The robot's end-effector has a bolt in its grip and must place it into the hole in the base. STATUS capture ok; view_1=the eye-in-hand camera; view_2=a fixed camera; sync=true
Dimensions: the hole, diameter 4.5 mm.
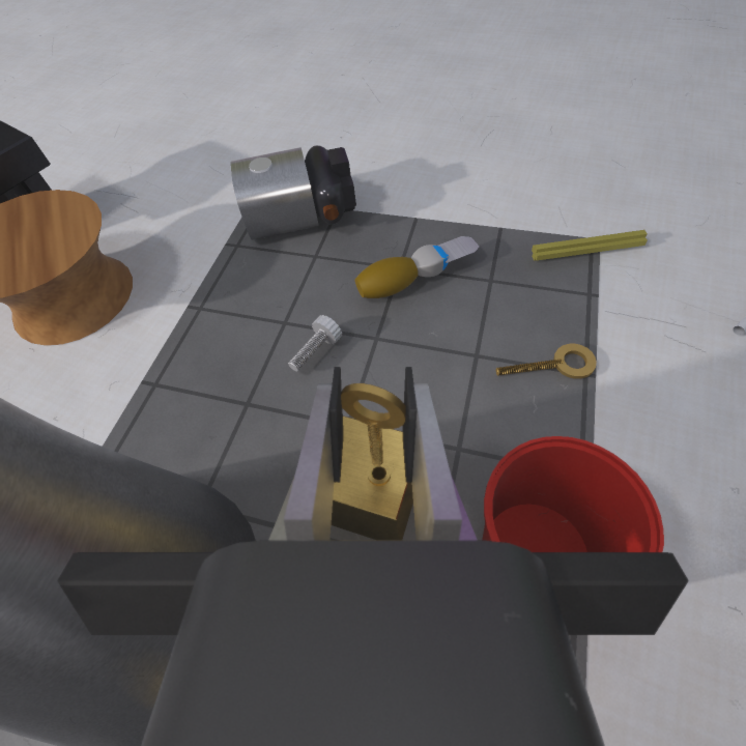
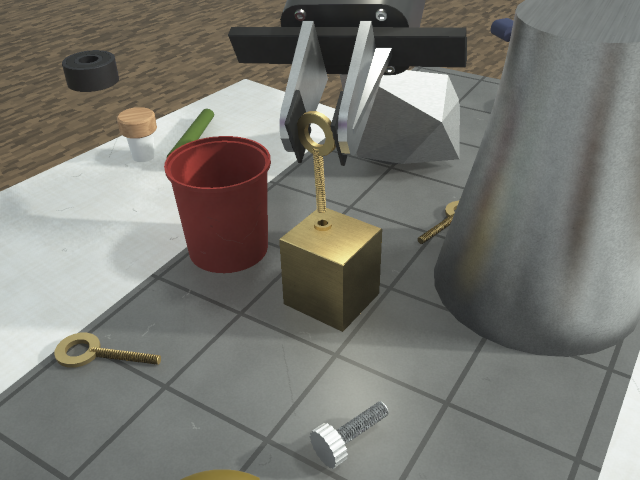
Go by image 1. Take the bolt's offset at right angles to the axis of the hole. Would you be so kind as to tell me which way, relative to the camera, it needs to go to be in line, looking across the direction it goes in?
Toward the camera
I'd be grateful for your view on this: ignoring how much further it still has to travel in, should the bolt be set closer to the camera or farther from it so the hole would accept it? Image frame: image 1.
closer
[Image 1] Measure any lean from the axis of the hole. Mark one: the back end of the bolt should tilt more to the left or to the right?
left
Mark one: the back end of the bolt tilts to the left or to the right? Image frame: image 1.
right
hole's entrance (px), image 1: (378, 472)
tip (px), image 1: (377, 460)
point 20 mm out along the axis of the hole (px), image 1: (374, 447)
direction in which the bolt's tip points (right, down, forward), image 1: [0.04, 0.54, 0.84]
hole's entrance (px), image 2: (322, 222)
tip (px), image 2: (321, 210)
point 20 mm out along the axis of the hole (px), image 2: (321, 181)
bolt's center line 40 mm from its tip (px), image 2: (315, 122)
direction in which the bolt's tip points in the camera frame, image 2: [0.06, 0.81, 0.59]
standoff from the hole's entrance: 6.8 mm
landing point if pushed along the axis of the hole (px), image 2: (321, 224)
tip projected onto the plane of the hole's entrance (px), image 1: (378, 468)
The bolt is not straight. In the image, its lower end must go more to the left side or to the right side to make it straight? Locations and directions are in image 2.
left
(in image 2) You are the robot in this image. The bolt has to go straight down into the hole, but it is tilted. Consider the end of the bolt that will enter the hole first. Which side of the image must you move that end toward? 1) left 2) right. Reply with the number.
1
